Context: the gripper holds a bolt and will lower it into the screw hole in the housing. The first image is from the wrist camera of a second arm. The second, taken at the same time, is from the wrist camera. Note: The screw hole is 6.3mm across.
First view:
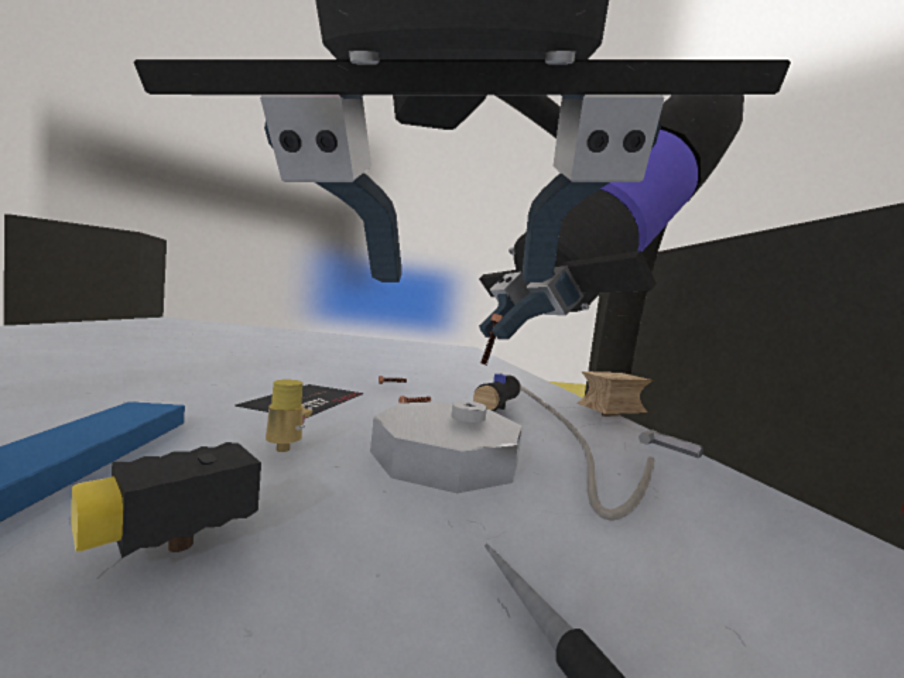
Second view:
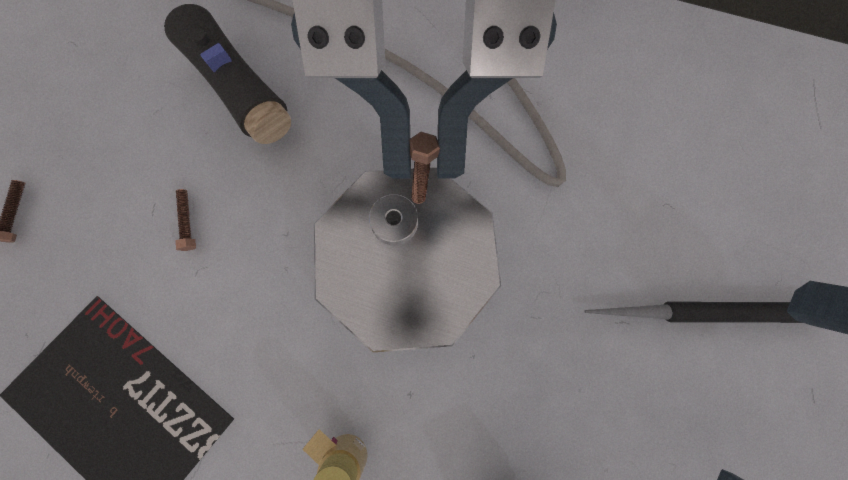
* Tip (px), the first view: [483, 364]
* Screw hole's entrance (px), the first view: [469, 405]
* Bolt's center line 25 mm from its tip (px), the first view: [497, 322]
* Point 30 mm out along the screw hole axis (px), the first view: [475, 355]
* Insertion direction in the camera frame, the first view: [-0.11, 0.99, 0.08]
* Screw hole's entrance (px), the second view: [393, 217]
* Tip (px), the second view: [418, 197]
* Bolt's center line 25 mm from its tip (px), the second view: [423, 152]
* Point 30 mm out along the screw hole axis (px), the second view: [389, 193]
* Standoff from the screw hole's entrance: 26.3 mm
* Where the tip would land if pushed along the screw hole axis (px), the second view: [417, 217]
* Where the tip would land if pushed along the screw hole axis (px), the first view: [477, 409]

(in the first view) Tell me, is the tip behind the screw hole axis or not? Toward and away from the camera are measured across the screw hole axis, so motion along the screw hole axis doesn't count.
No

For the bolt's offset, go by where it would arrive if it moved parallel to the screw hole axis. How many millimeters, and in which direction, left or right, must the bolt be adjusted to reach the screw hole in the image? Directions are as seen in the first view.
5.0 mm, left

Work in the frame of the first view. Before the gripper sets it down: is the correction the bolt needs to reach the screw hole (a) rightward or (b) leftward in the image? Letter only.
b

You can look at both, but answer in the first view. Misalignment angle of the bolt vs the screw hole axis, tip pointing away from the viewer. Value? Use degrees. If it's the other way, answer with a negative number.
-5

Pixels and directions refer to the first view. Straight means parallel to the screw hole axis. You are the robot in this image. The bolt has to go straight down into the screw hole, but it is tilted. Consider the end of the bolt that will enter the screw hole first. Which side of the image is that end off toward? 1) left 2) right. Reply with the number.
1

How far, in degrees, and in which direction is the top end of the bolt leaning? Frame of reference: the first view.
12° to the right

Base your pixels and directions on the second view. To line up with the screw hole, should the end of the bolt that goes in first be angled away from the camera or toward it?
away

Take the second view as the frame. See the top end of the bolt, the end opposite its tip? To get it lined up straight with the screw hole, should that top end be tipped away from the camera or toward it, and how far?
Toward the camera, 13 degrees.
